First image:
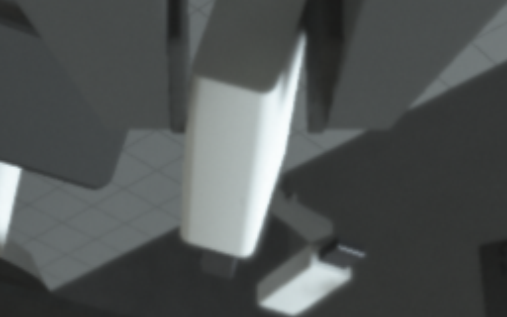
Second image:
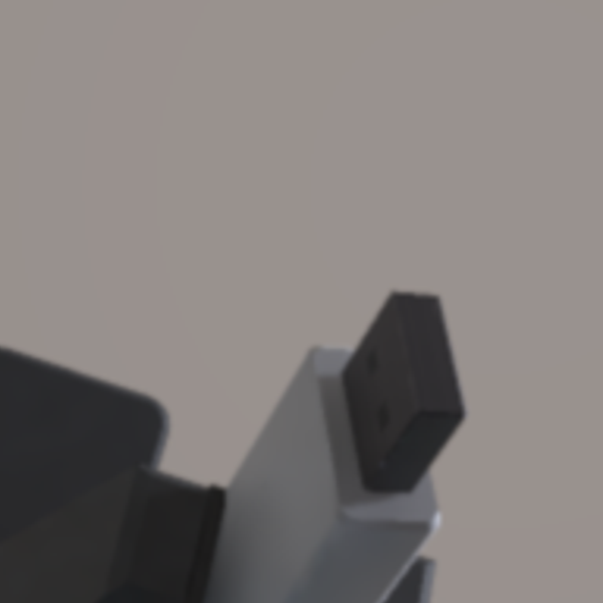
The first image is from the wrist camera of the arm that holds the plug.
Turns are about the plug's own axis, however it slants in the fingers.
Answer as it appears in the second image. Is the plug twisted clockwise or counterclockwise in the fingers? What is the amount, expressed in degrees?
Counterclockwise, 16 degrees

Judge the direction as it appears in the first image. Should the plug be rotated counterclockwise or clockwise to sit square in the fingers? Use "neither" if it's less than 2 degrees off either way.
Counterclockwise

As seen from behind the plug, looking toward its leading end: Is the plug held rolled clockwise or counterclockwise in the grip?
Clockwise
